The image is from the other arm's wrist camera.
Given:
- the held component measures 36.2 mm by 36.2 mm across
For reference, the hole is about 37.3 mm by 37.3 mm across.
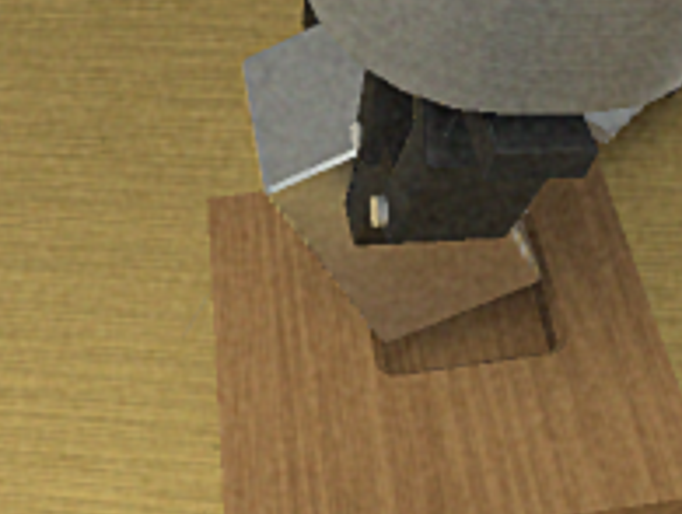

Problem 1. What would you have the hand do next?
Swing the held component's back end 19 deg to the right and 3 deg further from the camera, pivoting on its leading end. Twist it 4 deg clockwise, as seen from its back end. Move the held component 3.1 mm to the right and 2.3 mm nearer to the camera. Then slide it straight in.

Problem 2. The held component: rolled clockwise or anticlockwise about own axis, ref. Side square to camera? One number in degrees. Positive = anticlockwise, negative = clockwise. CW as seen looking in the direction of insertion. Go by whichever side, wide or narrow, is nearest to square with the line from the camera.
-12

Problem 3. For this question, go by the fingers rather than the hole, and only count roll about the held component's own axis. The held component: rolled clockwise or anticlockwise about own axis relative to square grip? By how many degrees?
2 deg anticlockwise

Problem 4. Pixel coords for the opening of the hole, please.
(457, 286)

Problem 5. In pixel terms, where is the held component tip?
(442, 248)

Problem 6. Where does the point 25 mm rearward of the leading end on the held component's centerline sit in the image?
(399, 180)

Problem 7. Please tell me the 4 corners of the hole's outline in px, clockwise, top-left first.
(363, 234), (522, 211), (560, 344), (385, 369)

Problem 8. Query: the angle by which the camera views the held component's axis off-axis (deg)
40

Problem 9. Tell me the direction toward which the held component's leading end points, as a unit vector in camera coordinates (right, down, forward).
[0.40, 0.55, 0.73]

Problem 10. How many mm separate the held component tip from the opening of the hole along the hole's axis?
11.0 mm

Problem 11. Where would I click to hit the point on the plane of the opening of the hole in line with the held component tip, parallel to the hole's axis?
(443, 278)

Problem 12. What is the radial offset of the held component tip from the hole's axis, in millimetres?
3.9
